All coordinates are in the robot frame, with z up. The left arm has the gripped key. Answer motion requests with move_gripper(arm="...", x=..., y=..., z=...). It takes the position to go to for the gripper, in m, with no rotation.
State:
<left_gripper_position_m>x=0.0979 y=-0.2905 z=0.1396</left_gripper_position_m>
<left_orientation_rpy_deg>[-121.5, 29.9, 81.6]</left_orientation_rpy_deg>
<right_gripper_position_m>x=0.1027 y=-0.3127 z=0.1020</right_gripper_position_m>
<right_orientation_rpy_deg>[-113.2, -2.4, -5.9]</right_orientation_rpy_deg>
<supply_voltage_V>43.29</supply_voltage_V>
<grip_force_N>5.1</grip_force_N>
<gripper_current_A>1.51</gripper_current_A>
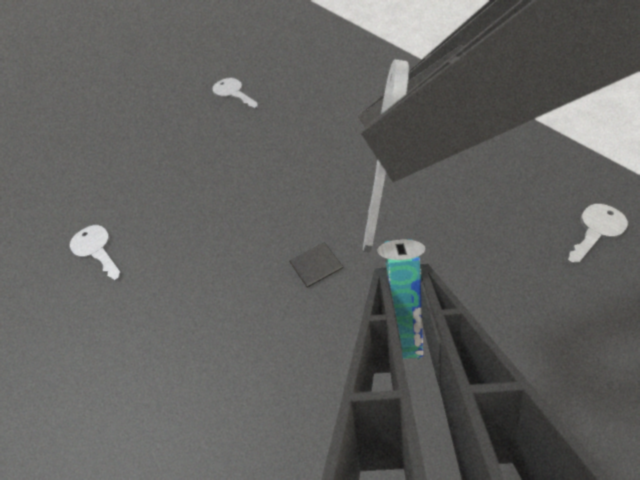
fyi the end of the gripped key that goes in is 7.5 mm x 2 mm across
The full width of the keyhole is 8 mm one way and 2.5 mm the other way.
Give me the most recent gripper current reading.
1.51 A

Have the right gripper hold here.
move_gripper(arm="right", x=0.1027, y=-0.3127, z=0.1020)
